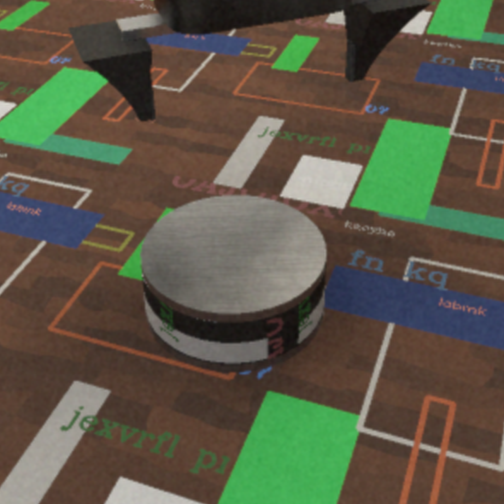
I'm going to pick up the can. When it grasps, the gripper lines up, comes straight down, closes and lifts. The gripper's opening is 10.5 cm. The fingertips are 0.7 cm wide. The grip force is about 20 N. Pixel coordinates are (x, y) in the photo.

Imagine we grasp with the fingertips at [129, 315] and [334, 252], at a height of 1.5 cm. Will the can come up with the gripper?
Yes
